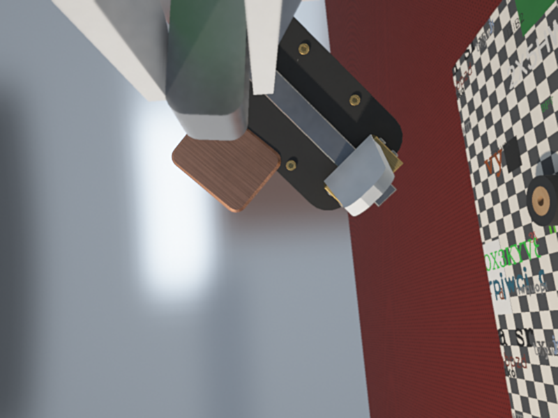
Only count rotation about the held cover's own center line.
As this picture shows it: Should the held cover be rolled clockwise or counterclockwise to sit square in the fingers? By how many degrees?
6 degrees counterclockwise
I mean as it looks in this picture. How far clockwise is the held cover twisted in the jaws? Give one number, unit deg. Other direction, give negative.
6
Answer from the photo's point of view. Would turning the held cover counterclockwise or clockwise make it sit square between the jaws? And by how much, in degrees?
6 degrees counterclockwise
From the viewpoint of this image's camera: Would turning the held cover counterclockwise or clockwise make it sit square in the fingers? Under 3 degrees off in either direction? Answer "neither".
counterclockwise
